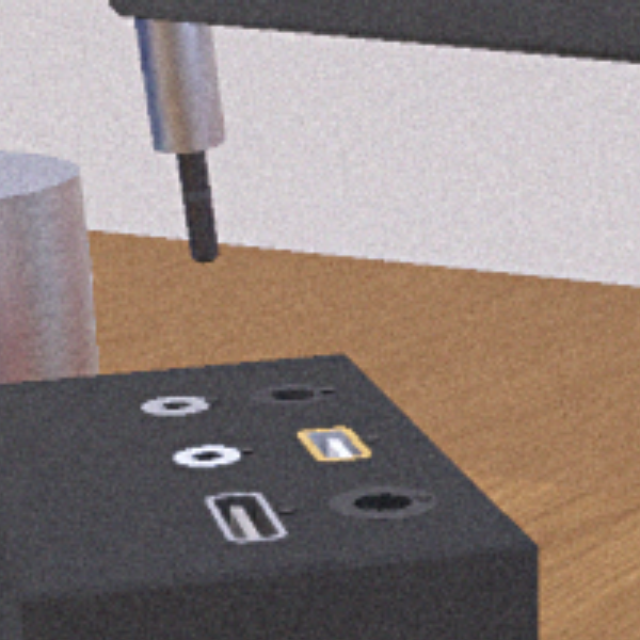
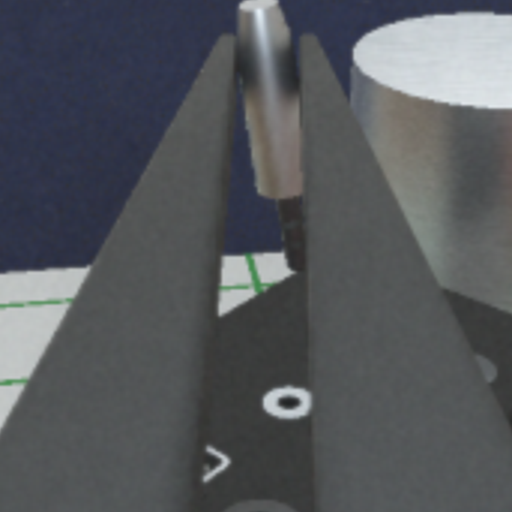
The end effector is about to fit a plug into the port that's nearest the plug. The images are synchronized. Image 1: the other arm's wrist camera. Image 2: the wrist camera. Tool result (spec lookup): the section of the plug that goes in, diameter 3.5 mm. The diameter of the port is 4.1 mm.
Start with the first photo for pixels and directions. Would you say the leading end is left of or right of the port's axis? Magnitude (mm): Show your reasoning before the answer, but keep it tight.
Leading end at (205, 259), port at (207, 456)
Gap along the axis ≈ 24.0 mm
Pushed straight in, it lands at (217, 454)
Its miss has a component of 9.8 px right
Scale that way ≈ 8.03 px/mm
Offset = 9.8 / 8.03 = 1.2 mm
Answer: Right, 1.2 mm

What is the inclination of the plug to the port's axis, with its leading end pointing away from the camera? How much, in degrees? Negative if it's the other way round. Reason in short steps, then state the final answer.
If it were straight, the plug would be seen about 79° from end-on
It's seen about 73° from end-on
Its top leans 79 - 73 = 6° closer to the camera, so its leading end points farther from the camera
Answer: +6

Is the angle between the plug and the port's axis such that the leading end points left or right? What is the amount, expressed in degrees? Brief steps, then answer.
Leading end at (205, 259)
20 mm back along its center line: (182, 90)
If it were straight, that would be at (195, 86)
The difference has a component of 13.5 px left
At about 8.65 px/mm, that's 13.5 / 8.65 = 1.6 mm
Its top leans asin(1.6 / 20) = 5° that way, so its leading end points right
Answer: Right, 5°
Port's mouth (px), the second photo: (288, 402)
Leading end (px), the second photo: (298, 267)
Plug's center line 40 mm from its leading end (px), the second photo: (261, 23)
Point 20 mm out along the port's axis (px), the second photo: (289, 289)
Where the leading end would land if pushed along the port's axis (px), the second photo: (297, 404)
